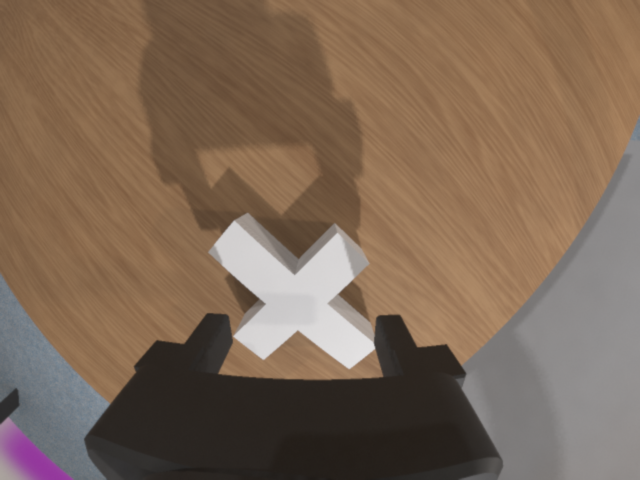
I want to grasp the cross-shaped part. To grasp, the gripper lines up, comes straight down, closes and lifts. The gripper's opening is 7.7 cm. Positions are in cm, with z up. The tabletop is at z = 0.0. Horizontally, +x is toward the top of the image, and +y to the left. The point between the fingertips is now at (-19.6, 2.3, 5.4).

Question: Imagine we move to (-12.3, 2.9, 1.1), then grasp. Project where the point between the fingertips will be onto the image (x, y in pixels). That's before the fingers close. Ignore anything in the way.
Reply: (293, 186)

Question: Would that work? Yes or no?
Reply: No

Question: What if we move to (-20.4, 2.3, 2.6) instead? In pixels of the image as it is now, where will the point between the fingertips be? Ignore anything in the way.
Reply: (304, 319)

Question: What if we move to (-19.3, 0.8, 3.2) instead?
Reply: (329, 308)

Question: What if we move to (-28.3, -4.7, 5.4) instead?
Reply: (404, 426)

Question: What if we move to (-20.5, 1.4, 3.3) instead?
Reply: (319, 325)

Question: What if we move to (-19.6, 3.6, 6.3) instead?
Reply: (276, 339)

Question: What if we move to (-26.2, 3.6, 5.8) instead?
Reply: (285, 417)
